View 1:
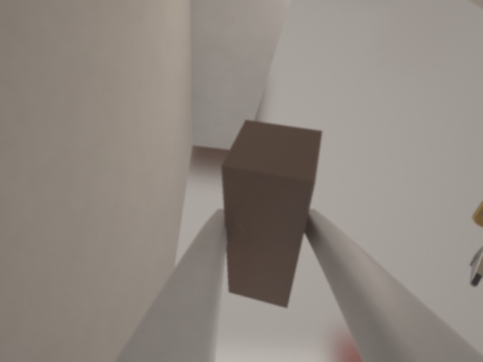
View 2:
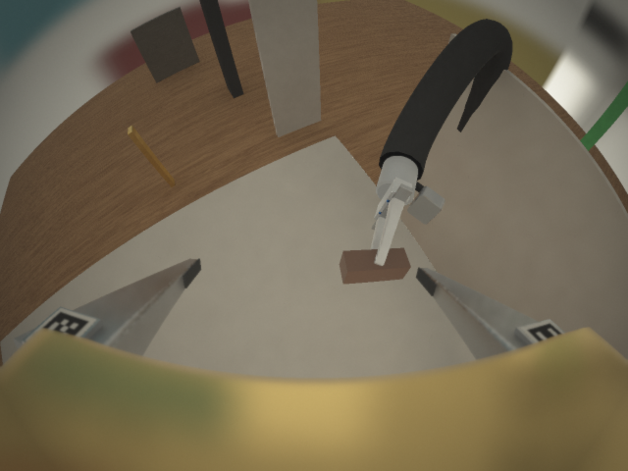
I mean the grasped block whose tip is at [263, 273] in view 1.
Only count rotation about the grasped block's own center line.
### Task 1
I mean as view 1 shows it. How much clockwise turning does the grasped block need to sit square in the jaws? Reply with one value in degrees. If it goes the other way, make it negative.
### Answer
-16
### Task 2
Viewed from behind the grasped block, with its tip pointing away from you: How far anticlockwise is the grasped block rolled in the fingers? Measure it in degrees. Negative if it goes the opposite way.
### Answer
-16
